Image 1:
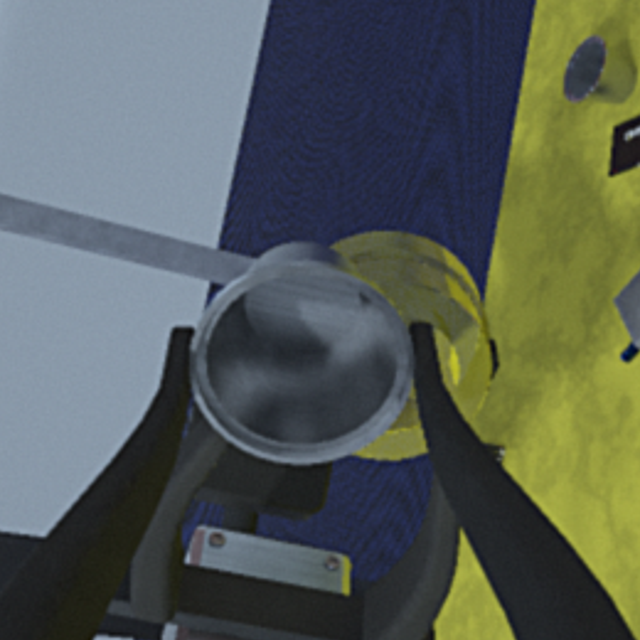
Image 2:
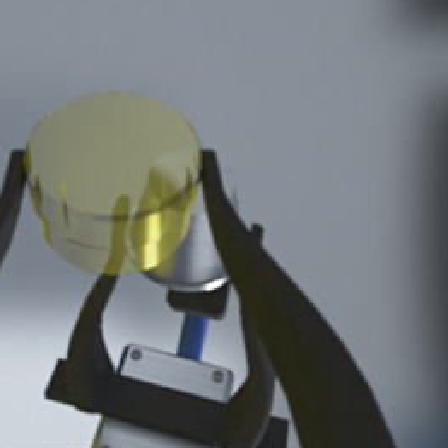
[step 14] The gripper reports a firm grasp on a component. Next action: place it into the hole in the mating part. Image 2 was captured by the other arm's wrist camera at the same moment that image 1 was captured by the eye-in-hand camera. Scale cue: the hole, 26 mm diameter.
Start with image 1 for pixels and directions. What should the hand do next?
Move the component 15.5 mm right and 17.4 mm farther from the camera. Then slide it straight in.

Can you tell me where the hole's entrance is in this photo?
(391, 375)

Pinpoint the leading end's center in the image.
(302, 300)

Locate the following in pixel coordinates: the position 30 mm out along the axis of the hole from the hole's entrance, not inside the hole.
(406, 463)

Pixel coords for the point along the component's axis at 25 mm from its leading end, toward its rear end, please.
(302, 364)

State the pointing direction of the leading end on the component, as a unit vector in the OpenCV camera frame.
[-0.04, -0.41, 0.91]

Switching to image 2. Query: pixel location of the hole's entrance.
(114, 211)

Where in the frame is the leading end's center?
(191, 179)

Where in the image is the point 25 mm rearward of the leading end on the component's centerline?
(185, 235)

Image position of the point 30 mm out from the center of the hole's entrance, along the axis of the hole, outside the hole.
(116, 276)

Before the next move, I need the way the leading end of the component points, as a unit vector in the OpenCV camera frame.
[-0.01, -0.71, -0.70]

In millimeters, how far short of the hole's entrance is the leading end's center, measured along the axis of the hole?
0.2 mm

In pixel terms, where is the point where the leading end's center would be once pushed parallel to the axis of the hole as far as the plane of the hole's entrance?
(191, 179)

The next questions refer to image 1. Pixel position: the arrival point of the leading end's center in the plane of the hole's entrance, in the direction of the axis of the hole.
(302, 300)
